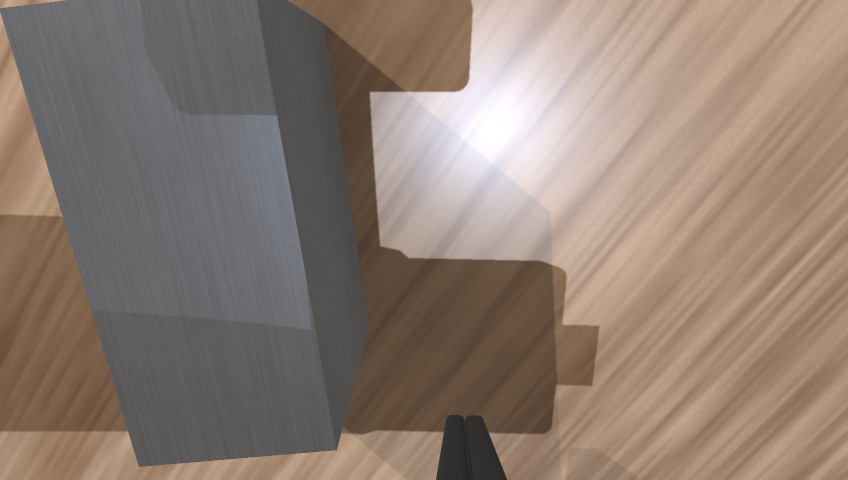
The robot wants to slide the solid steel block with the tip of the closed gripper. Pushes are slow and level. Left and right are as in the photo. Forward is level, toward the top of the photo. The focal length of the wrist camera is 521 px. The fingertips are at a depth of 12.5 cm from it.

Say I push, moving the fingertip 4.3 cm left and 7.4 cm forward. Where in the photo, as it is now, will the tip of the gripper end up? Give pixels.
(260, 123)

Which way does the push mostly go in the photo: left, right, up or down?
up

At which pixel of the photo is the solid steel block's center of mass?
(242, 217)

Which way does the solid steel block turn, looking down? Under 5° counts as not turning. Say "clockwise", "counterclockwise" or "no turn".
counterclockwise

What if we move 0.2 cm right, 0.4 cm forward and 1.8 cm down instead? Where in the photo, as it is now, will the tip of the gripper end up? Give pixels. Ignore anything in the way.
(466, 382)
